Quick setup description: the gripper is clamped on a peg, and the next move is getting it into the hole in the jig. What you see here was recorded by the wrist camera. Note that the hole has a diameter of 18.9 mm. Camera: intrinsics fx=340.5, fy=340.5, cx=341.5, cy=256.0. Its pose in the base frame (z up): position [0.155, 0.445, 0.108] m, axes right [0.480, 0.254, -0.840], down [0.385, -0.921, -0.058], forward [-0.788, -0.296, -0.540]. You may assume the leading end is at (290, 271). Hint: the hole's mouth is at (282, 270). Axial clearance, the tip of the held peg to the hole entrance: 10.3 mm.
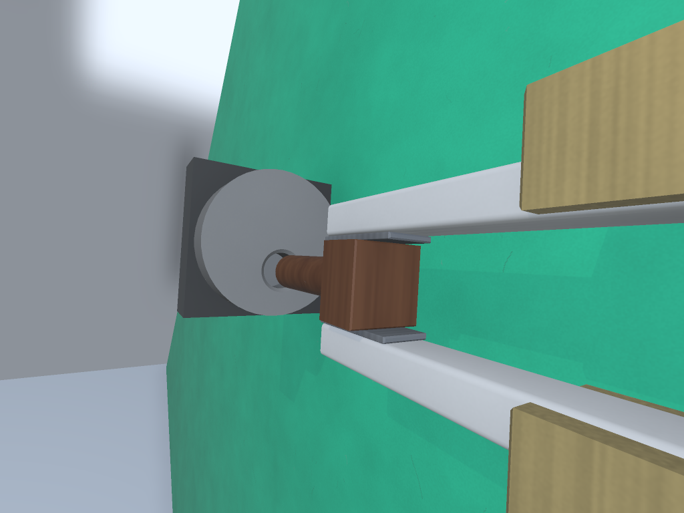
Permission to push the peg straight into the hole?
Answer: Yes. It's lined up and straight, so push it straight in.

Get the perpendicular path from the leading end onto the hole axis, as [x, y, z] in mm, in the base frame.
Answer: [0.0, 0.0, 0.3]

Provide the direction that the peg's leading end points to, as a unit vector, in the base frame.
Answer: [-0.93, -0.37, 0.00]
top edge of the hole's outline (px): (284, 252)
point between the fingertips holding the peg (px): (341, 279)
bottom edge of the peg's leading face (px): (288, 288)
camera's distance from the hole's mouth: 18.2 cm
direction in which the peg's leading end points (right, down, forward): [-0.54, -0.02, 0.84]
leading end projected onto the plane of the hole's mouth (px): (282, 270)
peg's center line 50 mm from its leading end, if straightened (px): (345, 278)
